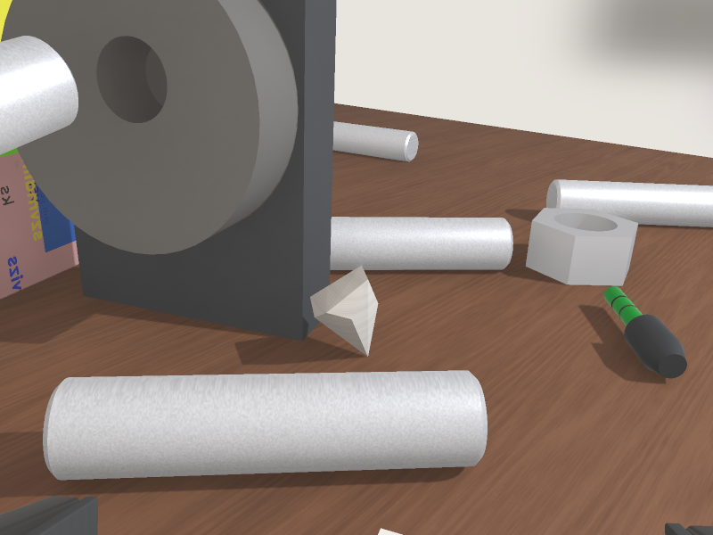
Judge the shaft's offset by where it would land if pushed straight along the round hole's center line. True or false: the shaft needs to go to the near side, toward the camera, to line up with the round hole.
True
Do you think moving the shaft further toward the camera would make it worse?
No
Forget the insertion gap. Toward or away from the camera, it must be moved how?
Toward the camera
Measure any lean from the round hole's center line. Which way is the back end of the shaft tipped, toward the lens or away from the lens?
Away from the lens
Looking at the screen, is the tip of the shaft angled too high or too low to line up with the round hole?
Too high
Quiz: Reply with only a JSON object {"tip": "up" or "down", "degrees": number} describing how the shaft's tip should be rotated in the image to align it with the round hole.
{"tip": "down", "degrees": 10.7}
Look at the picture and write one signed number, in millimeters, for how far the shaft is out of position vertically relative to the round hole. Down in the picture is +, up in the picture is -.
-1.8 mm
